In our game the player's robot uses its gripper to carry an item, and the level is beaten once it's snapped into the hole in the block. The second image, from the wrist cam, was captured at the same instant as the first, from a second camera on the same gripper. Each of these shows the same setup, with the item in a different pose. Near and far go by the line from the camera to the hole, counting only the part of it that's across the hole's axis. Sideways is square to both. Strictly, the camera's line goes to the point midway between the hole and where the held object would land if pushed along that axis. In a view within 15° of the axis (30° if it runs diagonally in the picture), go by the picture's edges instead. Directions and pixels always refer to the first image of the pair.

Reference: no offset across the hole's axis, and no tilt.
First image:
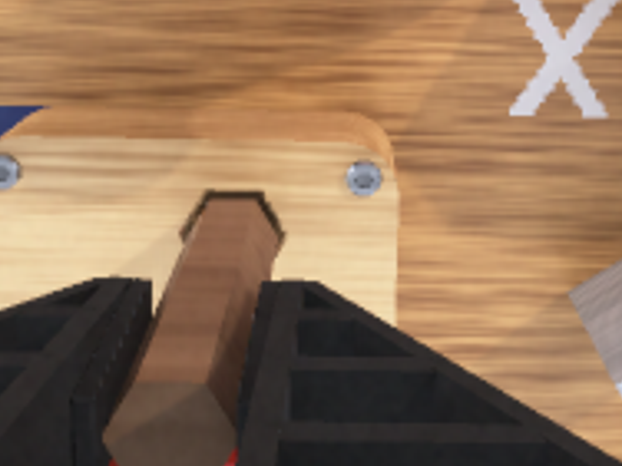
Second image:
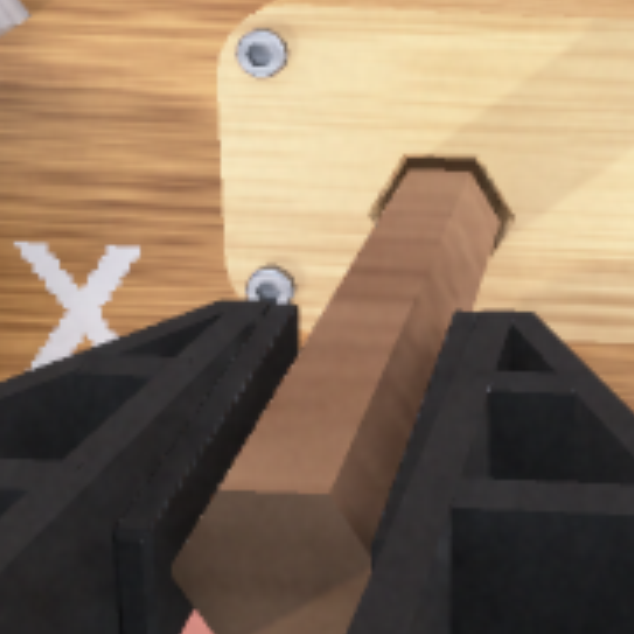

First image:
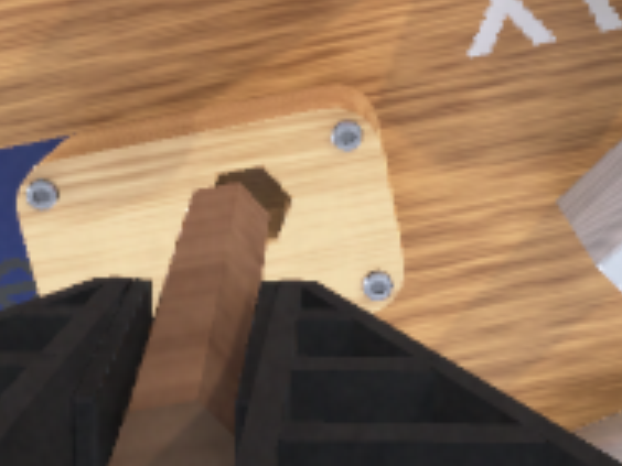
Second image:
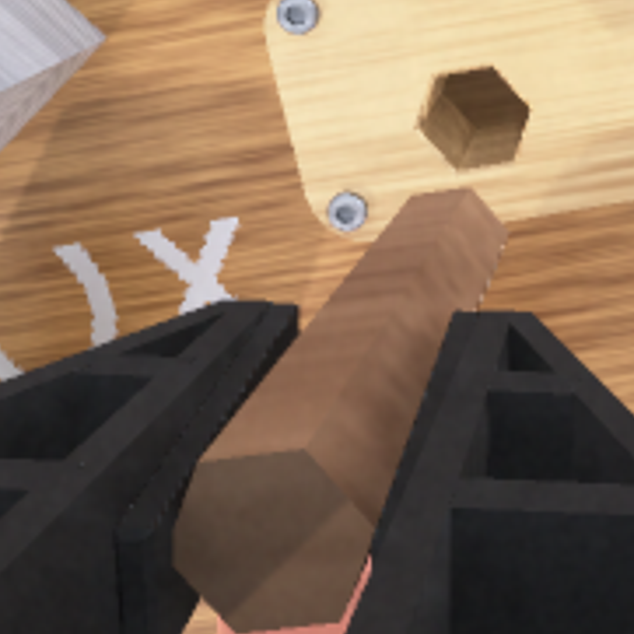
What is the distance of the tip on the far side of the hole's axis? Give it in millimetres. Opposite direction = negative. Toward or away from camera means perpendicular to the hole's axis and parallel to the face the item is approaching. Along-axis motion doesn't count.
-6

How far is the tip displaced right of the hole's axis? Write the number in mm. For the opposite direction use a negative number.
-3

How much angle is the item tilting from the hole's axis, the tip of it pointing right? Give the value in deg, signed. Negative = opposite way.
-3

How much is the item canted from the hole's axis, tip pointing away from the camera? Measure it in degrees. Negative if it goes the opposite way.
-4
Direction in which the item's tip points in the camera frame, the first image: [-0.05, -0.27, 0.96]

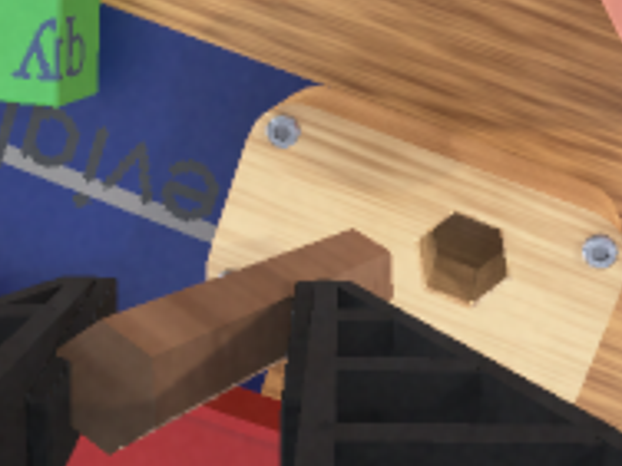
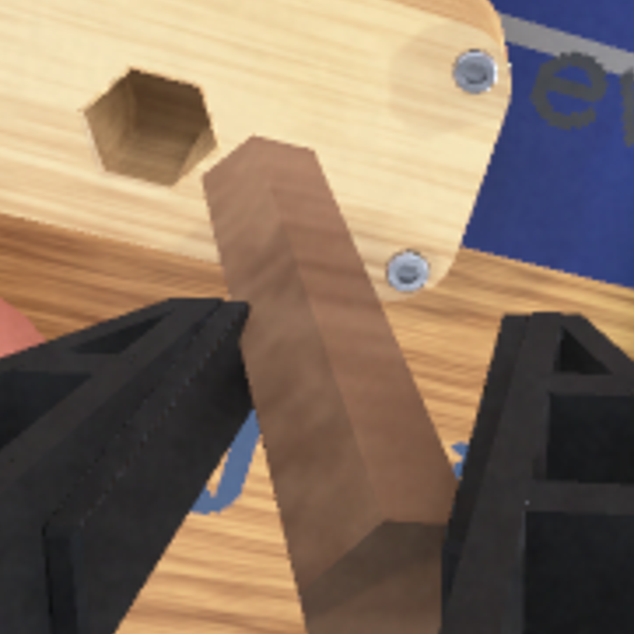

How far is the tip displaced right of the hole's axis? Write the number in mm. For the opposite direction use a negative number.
-15

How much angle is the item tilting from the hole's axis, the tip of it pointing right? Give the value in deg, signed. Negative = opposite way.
17
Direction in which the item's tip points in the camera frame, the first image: [0.41, -0.03, 0.91]
